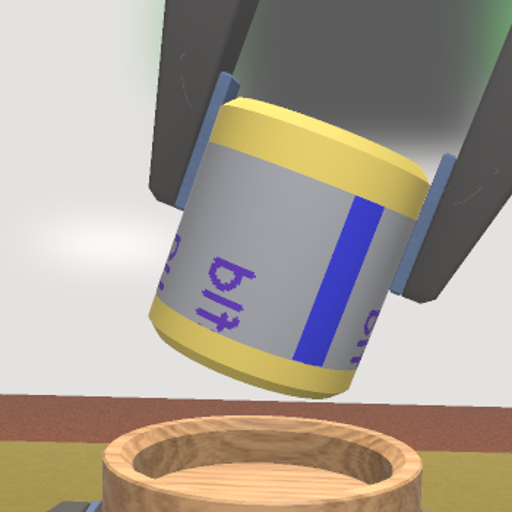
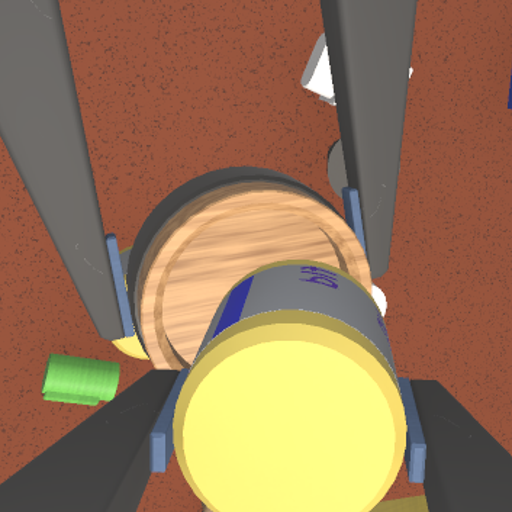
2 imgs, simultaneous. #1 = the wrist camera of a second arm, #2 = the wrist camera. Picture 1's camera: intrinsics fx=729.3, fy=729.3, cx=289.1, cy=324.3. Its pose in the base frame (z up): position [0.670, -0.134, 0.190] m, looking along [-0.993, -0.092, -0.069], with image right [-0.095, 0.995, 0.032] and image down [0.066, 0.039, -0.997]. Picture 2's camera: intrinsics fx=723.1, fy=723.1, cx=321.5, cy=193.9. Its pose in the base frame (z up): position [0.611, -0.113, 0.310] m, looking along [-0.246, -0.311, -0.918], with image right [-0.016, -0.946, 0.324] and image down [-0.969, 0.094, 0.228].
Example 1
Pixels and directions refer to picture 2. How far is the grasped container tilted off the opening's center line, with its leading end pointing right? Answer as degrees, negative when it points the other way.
19
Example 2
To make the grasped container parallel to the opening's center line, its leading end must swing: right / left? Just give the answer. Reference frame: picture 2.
Left
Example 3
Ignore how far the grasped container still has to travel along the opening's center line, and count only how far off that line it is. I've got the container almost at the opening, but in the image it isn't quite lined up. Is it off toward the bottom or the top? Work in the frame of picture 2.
bottom
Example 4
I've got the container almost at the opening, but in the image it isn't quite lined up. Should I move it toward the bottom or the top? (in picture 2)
top
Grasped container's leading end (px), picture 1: [246, 358]
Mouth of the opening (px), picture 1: [264, 449]
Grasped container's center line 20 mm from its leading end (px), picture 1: [286, 251]
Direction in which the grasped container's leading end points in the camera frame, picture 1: [-0.35, 0.92, 0.16]
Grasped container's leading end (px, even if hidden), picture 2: [298, 341]
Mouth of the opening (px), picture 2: [262, 306]
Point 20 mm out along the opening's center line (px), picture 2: [286, 341]
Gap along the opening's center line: 15.4 mm
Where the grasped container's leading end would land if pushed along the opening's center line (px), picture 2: [279, 315]
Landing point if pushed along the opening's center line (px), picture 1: [244, 444]
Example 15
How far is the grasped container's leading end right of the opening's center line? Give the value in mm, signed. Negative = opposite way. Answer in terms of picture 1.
-3.5
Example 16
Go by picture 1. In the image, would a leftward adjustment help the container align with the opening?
No
